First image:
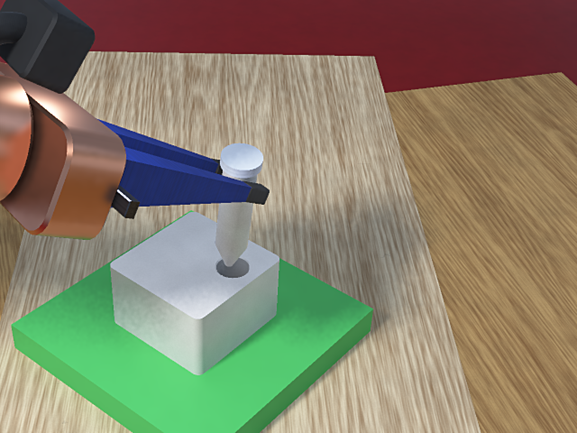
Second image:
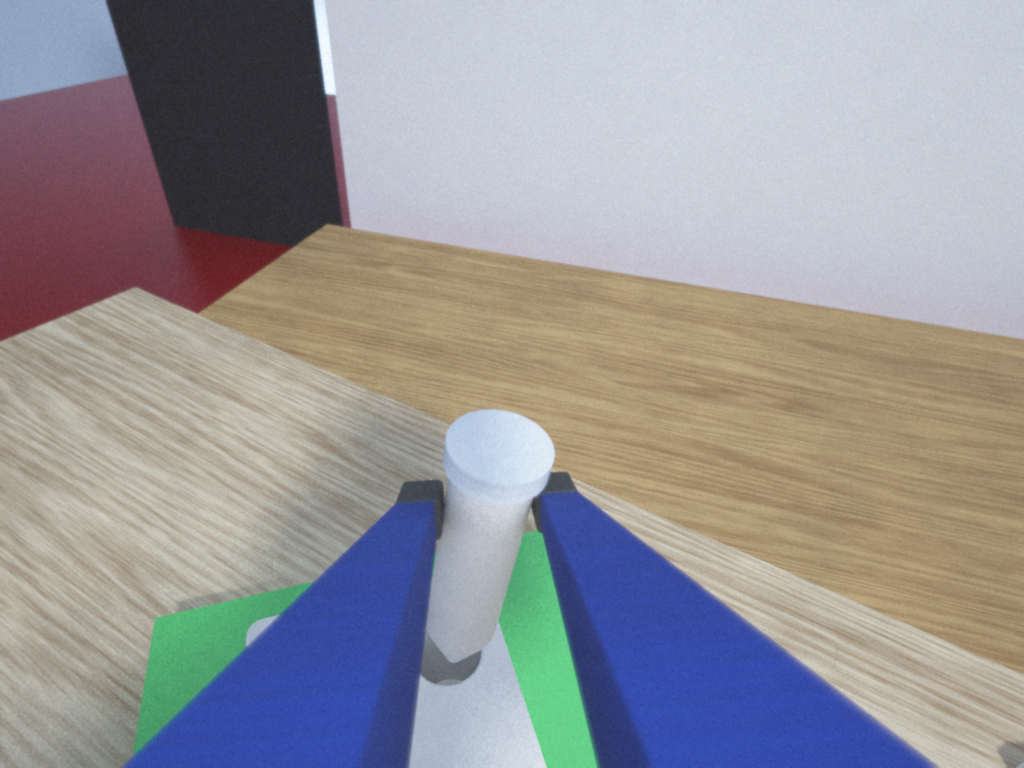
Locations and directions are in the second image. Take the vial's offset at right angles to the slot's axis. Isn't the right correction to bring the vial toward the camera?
No

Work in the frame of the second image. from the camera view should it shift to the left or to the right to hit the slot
to the left

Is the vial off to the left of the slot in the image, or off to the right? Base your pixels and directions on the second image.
It's off to the right.

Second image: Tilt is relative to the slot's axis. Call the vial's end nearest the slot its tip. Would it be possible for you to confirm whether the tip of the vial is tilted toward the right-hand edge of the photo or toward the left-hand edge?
It is tilted toward the left-hand edge.

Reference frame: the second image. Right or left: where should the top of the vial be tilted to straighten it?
left
